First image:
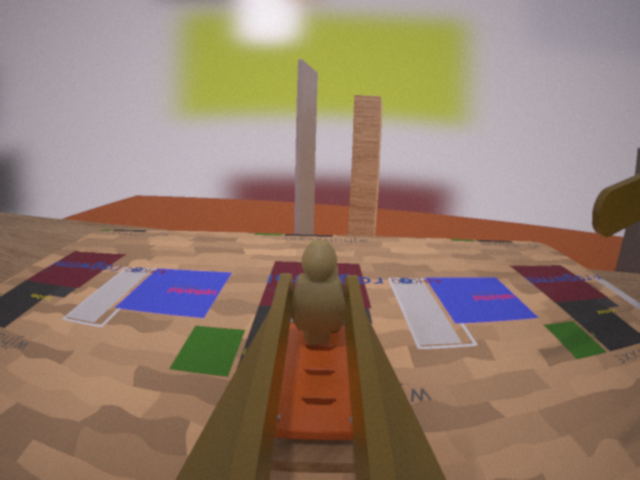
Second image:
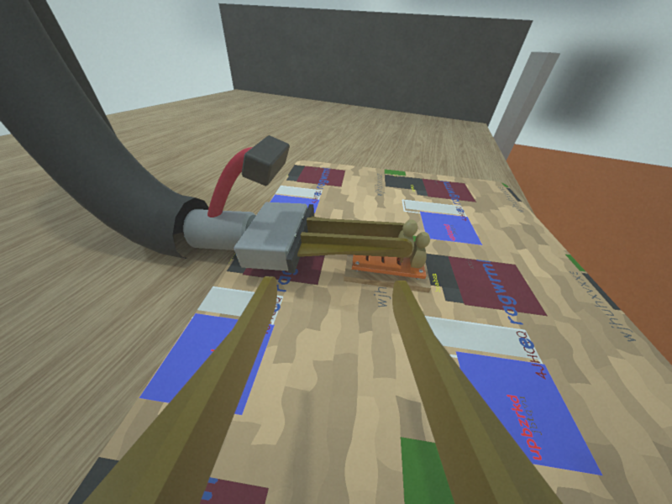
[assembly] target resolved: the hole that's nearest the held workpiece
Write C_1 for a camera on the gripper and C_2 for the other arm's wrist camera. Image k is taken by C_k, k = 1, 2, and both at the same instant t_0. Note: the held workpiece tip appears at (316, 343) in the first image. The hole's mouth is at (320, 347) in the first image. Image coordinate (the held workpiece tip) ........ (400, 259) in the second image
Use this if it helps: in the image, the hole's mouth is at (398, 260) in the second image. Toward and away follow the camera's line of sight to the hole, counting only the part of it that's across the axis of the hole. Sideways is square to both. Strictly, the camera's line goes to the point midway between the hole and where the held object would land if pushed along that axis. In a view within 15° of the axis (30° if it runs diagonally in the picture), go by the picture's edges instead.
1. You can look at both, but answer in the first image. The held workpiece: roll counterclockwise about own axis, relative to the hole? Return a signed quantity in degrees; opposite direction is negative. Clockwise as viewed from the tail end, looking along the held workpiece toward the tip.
0.0
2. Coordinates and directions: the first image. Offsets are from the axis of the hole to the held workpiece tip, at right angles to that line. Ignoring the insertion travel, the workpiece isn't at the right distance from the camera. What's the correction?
Bring it closer to the camera.
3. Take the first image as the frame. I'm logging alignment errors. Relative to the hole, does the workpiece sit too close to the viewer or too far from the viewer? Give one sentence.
It sits too far from the viewer.
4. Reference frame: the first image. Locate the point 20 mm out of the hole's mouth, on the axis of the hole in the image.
(321, 312)
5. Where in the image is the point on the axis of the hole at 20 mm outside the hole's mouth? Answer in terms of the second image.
(402, 247)
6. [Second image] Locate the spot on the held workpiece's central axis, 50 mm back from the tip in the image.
(411, 222)
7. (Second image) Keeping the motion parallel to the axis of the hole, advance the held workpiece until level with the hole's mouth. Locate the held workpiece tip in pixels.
(400, 260)
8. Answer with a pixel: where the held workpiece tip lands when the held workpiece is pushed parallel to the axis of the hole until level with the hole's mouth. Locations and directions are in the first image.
(316, 345)
